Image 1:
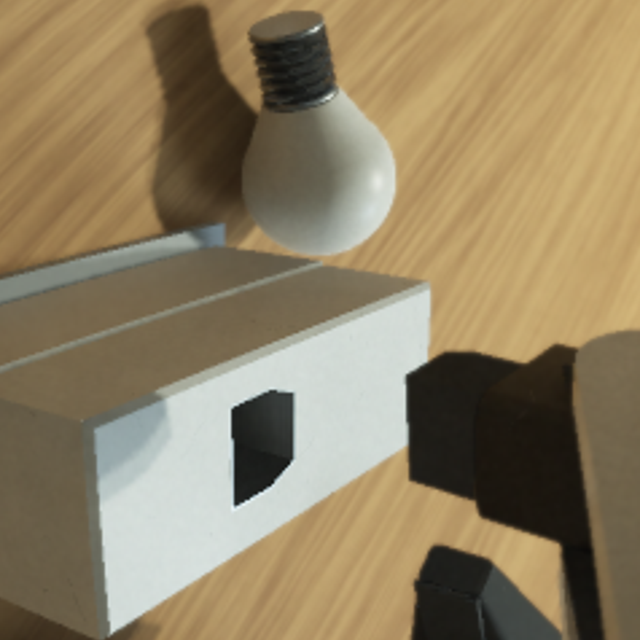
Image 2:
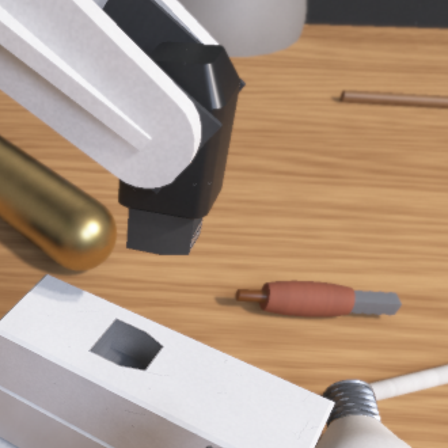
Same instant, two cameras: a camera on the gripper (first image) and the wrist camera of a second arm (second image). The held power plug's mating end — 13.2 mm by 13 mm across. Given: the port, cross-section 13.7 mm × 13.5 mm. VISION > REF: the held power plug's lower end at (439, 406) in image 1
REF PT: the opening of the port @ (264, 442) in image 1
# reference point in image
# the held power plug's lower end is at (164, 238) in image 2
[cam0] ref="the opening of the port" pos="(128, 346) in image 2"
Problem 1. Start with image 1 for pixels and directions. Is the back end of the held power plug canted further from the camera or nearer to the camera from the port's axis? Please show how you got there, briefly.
If it were straight, the held power plug would be seen about 66° from end-on
It's seen about 59° from end-on
Its back end leans 66 - 59 = 7° nearer to the camera, so its tip points further from the camera
Final answer: nearer
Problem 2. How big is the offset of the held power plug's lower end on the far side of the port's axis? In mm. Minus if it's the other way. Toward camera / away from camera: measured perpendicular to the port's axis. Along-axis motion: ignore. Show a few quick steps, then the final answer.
Image 1: tip at (439, 406), port at (264, 442)
Image 2: tip at (164, 238), port at (128, 346)
Let g be the gap along the axis, d the offset away from image 1's camera, and s the offset downward in image 1
s ≈ -9.0 mm
In image 1 it looks 18.2 mm out along the axis: 0.84 g + 0.54 d + 0.02 s = 18.2
In image 2 it looks 24.8 mm out along the axis: 0.71 g - 0.47 d - 0.52 s = 24.8
Solving: g = 25.1 mm, d = -4.9 mm
Final answer: -4.9
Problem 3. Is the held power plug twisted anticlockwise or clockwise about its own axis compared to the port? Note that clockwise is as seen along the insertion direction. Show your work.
Across its tip, its midline runs from (438, 353) to (440, 456)
Matched to the port, that would run from (442, 351) to (436, 459)
So it's rolled about 7° anticlockwise
Final answer: anticlockwise
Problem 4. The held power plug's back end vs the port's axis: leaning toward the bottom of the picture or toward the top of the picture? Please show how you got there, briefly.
Tip at (439, 406)
10 mm back along its center line: (515, 427)
If it were straight, that would be at (520, 423)
The difference has a component of 4.8 px toward the bottom of the picture
At about 9.13 px/mm, that's 4.8 / 9.13 = 0.5 mm
Its back end leans asin(0.5 / 10) = 3° that way, so its tip points toward the top of the picture
Final answer: down
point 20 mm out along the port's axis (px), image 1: (401, 477)
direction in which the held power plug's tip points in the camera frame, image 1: [-0.82, -0.23, 0.53]
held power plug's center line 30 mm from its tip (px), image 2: (180, 99)
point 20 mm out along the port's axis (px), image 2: (143, 282)
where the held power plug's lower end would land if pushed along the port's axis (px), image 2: (144, 320)
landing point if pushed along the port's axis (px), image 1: (259, 367)
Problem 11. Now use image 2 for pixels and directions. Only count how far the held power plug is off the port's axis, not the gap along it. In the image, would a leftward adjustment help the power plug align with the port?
Yes
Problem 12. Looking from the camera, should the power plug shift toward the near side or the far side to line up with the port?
Near side
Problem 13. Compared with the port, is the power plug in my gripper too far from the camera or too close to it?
It's too far from the camera.
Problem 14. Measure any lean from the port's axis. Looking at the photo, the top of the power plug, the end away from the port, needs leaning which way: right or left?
right
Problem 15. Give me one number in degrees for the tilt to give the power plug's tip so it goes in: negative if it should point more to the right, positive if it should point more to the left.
+7°
